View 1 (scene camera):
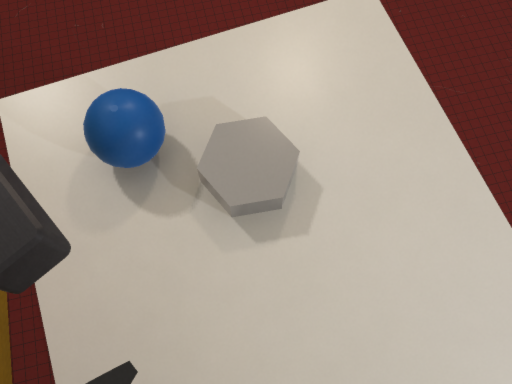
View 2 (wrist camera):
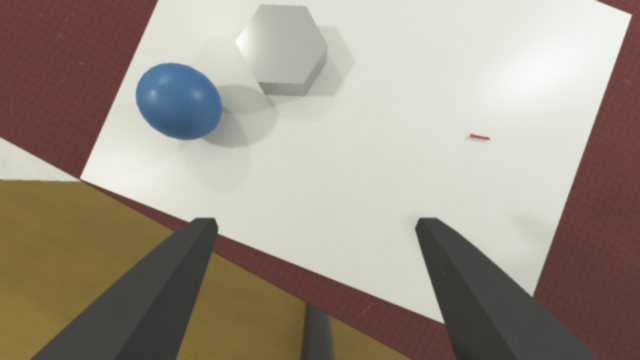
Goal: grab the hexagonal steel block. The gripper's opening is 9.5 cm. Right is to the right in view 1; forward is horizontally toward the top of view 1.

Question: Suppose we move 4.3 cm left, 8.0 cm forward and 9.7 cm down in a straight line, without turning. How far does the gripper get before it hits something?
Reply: All the way
